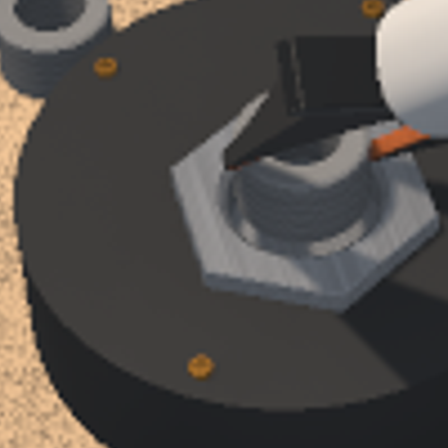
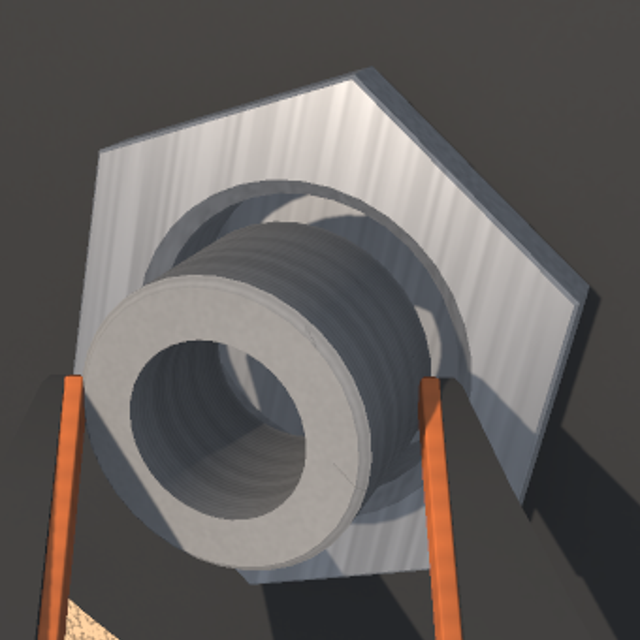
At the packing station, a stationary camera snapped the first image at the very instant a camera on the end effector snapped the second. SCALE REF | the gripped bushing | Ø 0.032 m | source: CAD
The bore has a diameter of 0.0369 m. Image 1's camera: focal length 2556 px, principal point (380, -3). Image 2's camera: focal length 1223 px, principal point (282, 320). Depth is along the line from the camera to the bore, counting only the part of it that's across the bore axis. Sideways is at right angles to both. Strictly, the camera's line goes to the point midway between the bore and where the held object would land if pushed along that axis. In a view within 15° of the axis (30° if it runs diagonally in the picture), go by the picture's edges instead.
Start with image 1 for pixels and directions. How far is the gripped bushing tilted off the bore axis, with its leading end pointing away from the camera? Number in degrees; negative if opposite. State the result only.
0
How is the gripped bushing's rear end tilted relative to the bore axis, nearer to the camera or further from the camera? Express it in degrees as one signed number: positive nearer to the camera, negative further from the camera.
0
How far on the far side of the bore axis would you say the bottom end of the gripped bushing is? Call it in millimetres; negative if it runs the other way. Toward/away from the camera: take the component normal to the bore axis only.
0
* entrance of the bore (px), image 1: (303, 190)
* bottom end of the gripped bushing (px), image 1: (303, 190)
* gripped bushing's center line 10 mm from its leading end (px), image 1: (302, 163)
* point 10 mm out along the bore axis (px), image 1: (302, 163)
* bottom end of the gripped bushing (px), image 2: (295, 358)
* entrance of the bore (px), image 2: (295, 356)
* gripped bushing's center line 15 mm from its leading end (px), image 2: (239, 410)
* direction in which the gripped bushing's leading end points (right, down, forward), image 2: [0.39, -0.33, 0.86]
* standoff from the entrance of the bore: 0 mm
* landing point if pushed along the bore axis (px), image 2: (295, 357)
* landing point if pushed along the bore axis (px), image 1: (303, 191)
